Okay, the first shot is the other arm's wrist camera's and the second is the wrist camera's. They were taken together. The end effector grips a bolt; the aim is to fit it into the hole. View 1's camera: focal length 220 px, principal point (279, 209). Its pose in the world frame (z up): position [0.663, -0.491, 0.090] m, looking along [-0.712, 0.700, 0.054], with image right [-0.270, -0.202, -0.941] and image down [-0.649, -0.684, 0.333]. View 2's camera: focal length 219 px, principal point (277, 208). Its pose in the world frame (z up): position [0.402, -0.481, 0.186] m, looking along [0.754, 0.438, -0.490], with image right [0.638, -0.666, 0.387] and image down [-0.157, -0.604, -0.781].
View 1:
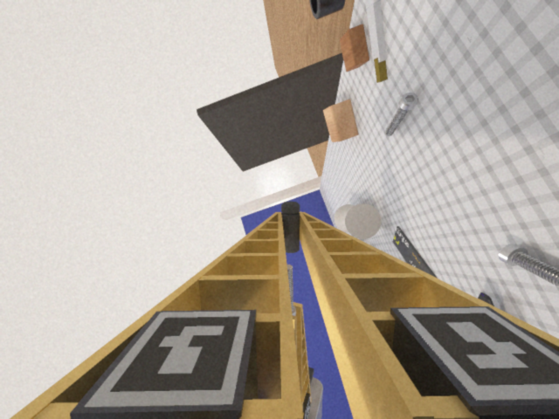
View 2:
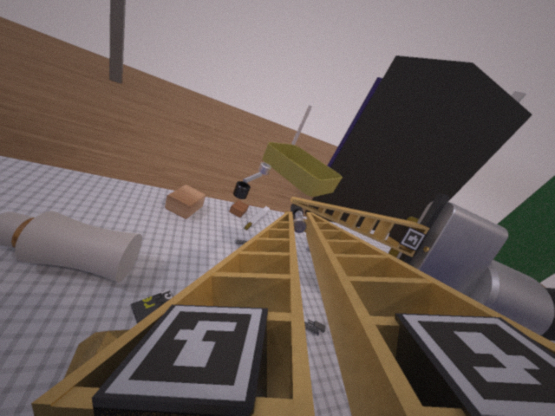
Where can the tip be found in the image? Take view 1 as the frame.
(287, 266)

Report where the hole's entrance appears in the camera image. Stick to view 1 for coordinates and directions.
(290, 249)

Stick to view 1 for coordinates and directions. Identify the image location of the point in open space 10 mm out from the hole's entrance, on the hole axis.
(290, 264)

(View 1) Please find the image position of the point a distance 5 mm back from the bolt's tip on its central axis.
(288, 273)

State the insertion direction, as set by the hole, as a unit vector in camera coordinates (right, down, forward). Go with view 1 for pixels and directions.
[-0.01, -0.97, -0.24]

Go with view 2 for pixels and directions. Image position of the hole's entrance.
(297, 213)

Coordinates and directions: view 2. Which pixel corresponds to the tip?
(299, 214)

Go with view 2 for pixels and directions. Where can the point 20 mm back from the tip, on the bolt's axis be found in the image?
(299, 220)

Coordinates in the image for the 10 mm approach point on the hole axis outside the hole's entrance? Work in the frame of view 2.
(297, 216)

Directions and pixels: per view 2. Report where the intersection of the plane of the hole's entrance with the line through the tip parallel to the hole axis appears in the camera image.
(298, 211)

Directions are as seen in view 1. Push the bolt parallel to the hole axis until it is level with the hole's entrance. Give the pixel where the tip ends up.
(287, 250)

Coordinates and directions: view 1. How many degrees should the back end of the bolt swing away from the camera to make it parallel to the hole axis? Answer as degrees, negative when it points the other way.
-2

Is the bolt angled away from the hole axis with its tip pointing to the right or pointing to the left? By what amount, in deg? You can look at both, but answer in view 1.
1 degree left

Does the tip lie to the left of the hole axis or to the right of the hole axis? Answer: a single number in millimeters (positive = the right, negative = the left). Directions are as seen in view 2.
1.1
